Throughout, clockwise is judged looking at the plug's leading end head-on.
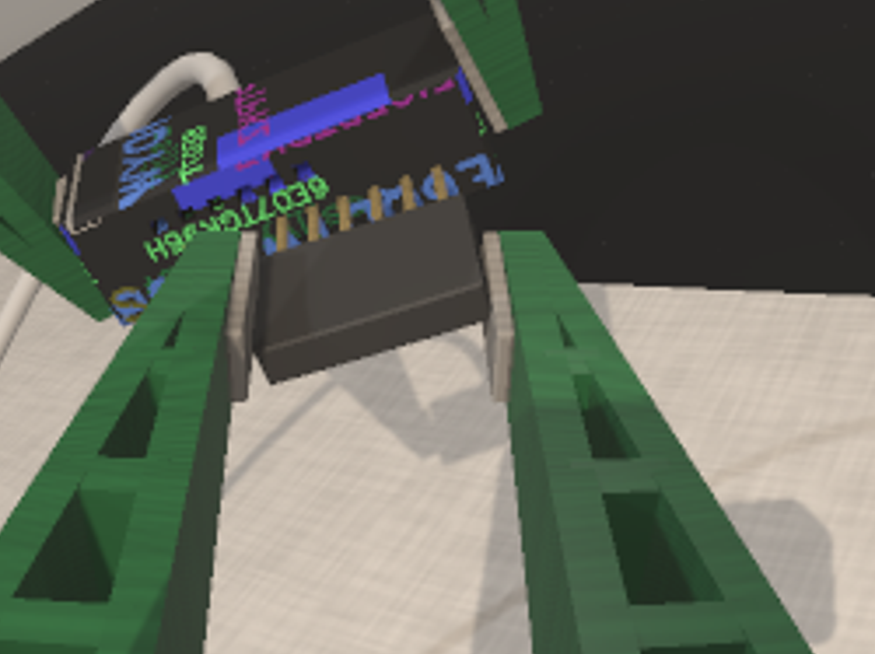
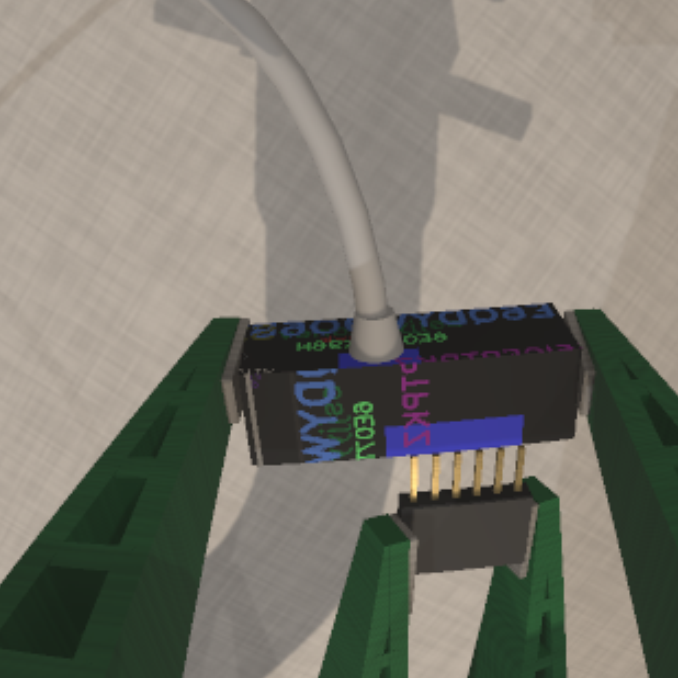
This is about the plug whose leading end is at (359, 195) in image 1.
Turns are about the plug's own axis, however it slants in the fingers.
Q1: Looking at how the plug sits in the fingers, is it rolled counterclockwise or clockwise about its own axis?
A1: Clockwise
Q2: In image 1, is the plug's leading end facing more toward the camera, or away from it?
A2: Away
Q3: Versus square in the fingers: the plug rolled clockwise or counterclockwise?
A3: Clockwise
